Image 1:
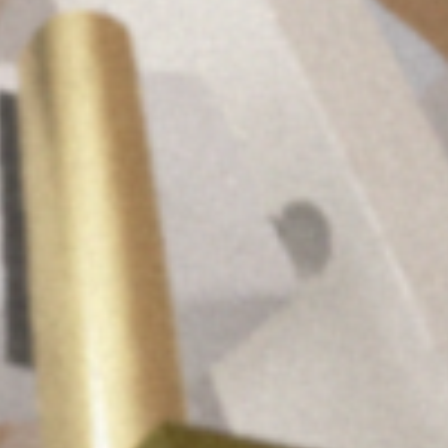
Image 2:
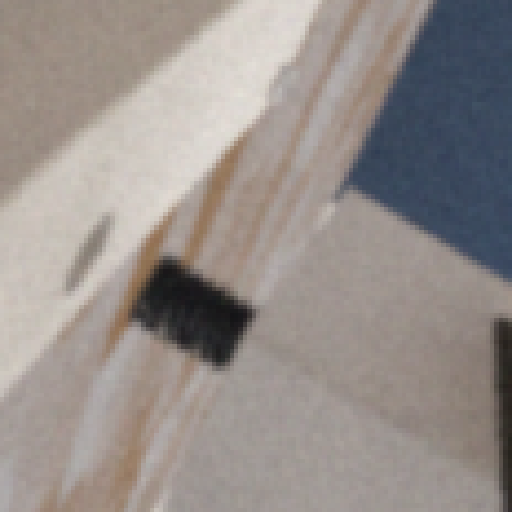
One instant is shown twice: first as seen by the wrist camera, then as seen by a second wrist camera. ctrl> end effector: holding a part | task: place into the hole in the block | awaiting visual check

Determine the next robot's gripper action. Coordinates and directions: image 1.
It's lined up and straight, so guide it straight in.
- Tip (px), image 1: [258, 243]
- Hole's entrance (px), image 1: [300, 241]
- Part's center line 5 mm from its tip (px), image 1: [224, 244]
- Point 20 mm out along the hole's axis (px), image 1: [162, 246]
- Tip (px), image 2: [147, 287]
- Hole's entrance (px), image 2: [89, 253]
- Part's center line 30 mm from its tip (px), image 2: [425, 447]
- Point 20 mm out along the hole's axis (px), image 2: [272, 359]
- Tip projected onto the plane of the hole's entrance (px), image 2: [89, 253]
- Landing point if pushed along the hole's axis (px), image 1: [300, 241]
